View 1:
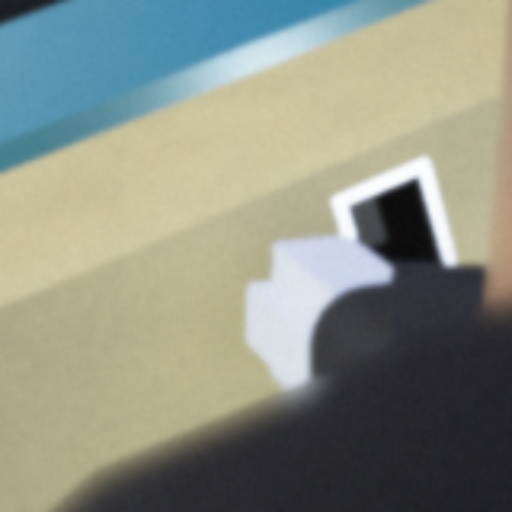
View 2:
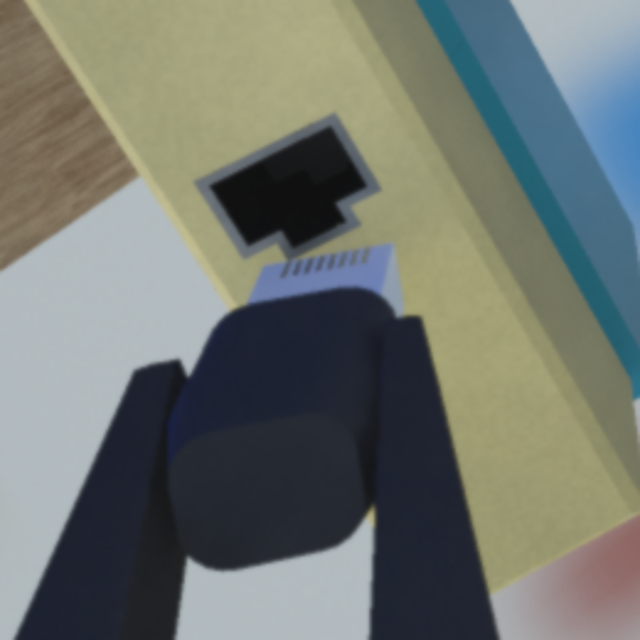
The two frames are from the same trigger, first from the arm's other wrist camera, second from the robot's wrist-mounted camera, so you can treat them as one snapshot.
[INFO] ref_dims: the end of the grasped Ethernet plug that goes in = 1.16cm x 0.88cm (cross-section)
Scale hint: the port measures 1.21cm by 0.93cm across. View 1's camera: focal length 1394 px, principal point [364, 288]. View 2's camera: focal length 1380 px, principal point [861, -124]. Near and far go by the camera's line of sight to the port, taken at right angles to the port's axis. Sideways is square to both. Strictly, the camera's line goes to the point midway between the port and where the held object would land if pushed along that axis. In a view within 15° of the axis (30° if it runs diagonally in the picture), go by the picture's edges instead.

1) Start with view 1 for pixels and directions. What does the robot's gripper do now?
Tilt the grasped Ethernet plug's rear end 2° left, pivoting on its tip. Twist it 19° counterclockwise, as seen from its rear end. Move the grasped Ethernet plug 9.7 mm right and 2.5 mm up in the image. Then slide it straight in.
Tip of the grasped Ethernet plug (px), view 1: [307, 303]
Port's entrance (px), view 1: [400, 249]
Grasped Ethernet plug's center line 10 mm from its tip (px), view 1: [357, 348]
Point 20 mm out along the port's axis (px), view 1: [509, 335]
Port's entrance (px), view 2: [289, 185]
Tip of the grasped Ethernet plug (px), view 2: [335, 285]
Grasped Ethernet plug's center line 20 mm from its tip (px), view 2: [300, 394]
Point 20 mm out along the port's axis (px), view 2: [249, 287]
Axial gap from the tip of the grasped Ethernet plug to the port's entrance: 2.7 mm
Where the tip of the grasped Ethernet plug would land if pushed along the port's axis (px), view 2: [338, 272]
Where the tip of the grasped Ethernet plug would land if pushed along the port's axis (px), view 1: [296, 292]
